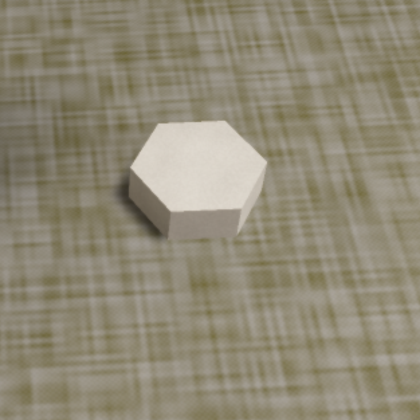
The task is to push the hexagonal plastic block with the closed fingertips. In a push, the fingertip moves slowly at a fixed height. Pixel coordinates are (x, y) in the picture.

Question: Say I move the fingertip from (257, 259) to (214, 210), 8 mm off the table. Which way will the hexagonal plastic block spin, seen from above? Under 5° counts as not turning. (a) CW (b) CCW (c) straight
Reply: c
